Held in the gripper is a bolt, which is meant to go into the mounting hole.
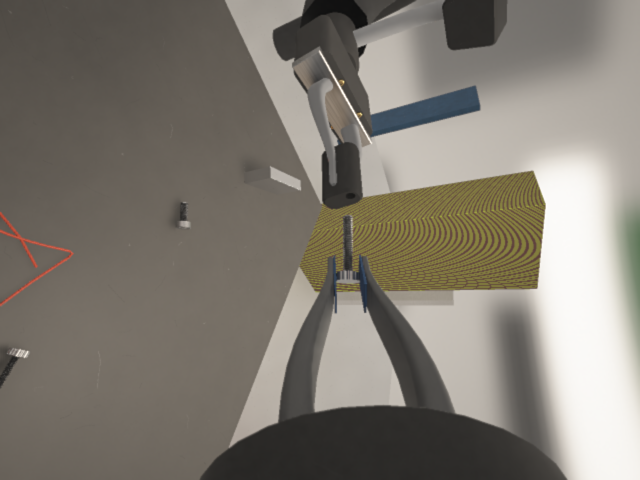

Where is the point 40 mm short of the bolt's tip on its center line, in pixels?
(347, 280)
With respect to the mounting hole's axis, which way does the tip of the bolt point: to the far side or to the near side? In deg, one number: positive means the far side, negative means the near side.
-11
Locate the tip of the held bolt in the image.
(347, 216)
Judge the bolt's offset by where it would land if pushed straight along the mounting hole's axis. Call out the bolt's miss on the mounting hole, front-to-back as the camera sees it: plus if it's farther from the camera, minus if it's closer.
-3 mm
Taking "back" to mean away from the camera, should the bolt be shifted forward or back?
back
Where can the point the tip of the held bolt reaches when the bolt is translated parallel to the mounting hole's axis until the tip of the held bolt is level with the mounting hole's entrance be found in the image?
(346, 193)
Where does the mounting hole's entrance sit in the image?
(350, 196)
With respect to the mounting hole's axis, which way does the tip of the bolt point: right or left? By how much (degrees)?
right, 3 deg
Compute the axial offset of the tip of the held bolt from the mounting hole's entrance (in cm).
1.8 cm
